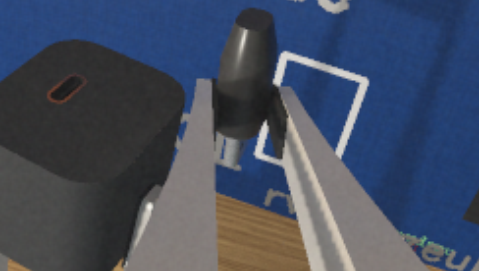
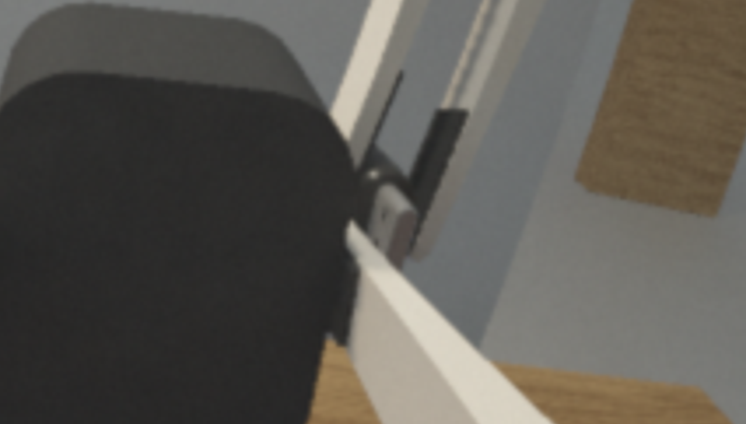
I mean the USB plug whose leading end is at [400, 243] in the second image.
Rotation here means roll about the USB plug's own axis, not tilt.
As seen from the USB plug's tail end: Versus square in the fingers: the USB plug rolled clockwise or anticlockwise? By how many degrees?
Clockwise, 18.0°
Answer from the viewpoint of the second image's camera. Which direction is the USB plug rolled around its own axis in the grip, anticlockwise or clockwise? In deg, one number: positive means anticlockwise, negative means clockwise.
18.0
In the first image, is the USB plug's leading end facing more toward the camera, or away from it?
Away
